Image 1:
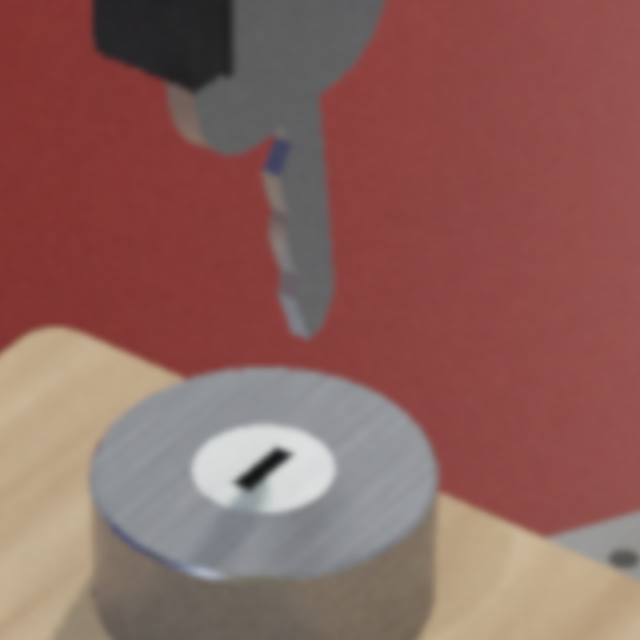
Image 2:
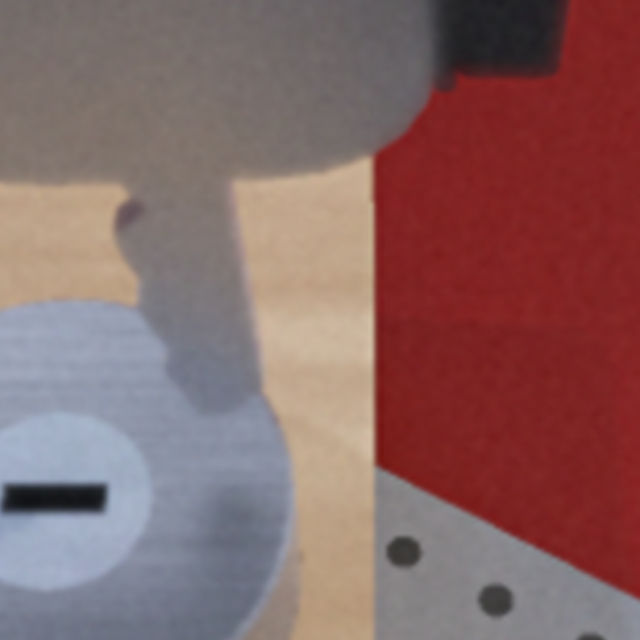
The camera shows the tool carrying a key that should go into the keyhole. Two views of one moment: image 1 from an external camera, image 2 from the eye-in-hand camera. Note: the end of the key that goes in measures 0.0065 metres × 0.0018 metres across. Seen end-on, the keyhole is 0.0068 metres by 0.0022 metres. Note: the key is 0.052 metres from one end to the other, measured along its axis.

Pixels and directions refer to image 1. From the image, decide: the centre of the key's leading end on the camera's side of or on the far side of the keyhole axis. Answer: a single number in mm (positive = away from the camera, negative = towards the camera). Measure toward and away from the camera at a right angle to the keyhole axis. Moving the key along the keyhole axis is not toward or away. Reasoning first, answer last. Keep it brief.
Image 1: tip at (306, 330), keyhole at (263, 469)
Image 2: tip at (216, 401), keyhole at (54, 499)
Let g be the gap along the axis, d the offset away from image 1's camera, and s the offset to the right in image 1
s ≈ 4.0 mm
In image 1 it looks 12.3 mm out along the axis: 0.79 g + 0.61 d = 12.3
In image 2 it looks 11.2 mm across the axis (right is positive): 0.97 d + 0.26 s = 11.2
Solving: g = 7.5 mm, d = 10.5 mm
Answer: 10.5
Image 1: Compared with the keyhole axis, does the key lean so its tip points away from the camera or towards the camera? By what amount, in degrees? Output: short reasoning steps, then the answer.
If it were straight, the key would be seen about 54° from end-on
It's seen about 53° from end-on
Its top leans 54 - 53 = 1° towards the camera, so its tip points away from the camera
Answer: 1° away
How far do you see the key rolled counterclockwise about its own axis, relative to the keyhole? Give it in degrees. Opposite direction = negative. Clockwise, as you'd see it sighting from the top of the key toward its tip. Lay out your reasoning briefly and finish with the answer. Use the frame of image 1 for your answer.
Across its tip, its midline runs from (298, 327) to (315, 333)
Matched to the keyhole, that would run from (298, 327) to (315, 333)
So it's rolled about 0°
Answer: 0
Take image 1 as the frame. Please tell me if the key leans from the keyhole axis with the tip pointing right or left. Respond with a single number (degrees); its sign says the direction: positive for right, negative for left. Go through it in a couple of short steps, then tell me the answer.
Tip at (306, 330)
30 mm back along its center line: (283, 47)
If it were straight, that would be at (305, 44)
The difference has a component of 21.9 px left
At about 11.76 px/mm, that's 21.9 / 11.76 = 1.9 mm
Its top leans asin(1.9 / 30) = 4° that way, so its tip points right
Answer: 4
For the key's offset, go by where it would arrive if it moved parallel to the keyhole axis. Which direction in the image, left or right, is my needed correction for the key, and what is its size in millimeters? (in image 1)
Left, 4.0 mm
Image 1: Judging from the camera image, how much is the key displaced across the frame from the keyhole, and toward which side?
4.0 mm toward the right
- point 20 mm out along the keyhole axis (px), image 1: (261, 283)
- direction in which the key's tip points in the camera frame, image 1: [0.07, 0.77, 0.63]
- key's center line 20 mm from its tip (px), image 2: (171, 208)
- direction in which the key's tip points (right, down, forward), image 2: [0.05, 0.55, 0.83]
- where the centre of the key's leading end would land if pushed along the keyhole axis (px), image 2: (224, 454)
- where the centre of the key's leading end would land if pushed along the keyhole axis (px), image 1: (307, 397)
